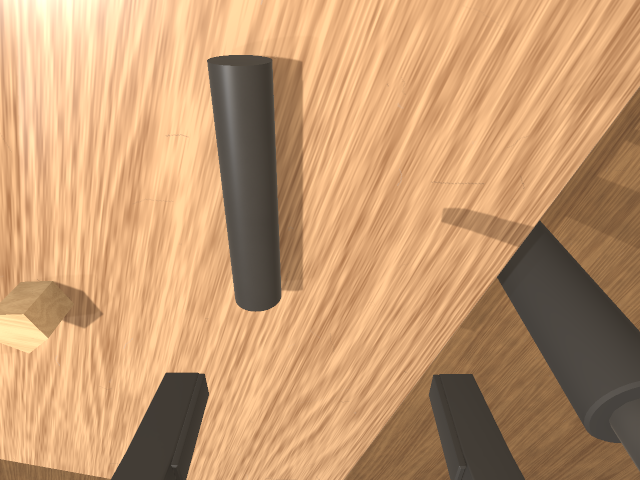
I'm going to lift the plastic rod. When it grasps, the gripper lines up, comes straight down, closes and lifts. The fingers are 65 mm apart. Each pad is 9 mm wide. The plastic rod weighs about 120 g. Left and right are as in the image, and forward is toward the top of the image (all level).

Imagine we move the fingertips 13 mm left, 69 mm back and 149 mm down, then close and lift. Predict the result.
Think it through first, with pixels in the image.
Open fingertips: (253, 268) and (348, 269)
Their height above the table: 15 mm
Way in: a finger hits the plastic rod at (250, 289).
Answer: A finger hits the plastic rod on the way in.
